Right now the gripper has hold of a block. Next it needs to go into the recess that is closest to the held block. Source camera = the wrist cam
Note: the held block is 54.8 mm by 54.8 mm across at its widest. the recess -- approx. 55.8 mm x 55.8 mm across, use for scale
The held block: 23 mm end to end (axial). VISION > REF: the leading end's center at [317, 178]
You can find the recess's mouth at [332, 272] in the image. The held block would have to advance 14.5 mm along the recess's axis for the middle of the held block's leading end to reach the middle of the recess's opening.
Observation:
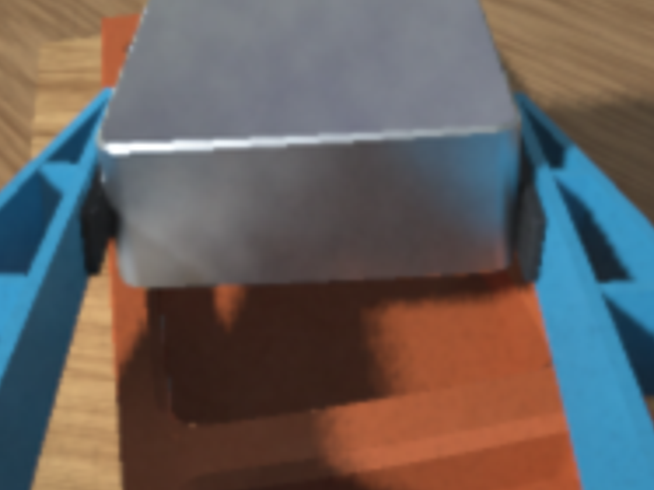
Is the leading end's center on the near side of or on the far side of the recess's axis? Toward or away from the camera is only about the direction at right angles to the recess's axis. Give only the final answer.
far side

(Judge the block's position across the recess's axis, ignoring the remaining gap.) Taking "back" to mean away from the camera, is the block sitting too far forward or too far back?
too far back

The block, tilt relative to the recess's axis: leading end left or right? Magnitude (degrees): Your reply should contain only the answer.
right, 2 degrees

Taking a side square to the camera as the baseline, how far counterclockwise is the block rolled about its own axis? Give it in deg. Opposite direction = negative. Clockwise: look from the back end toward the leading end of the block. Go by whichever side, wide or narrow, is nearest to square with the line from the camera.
-2

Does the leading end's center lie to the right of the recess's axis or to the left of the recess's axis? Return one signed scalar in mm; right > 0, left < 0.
-1.9

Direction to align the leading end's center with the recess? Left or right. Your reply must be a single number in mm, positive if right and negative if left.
1.9

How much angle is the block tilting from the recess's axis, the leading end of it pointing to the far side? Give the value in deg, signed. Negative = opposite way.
-1

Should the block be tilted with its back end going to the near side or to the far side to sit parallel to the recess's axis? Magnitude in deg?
near side, 1 degree

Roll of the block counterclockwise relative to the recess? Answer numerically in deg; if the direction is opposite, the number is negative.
-11

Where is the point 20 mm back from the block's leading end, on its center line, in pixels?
[309, 63]

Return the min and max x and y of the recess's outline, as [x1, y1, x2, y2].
[147, 159, 560, 419]

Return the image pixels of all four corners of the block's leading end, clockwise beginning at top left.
[169, 107], [467, 90], [514, 270], [121, 288]

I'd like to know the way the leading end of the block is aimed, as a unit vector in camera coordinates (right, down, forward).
[0.08, 0.92, 0.39]

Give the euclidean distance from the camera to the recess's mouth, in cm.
17.3 cm

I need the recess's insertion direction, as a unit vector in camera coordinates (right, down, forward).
[0.06, 0.91, 0.41]

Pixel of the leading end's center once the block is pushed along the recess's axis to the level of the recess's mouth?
[320, 253]

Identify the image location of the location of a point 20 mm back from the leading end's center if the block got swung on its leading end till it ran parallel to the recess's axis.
[312, 64]

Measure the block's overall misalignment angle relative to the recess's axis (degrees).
2 degrees
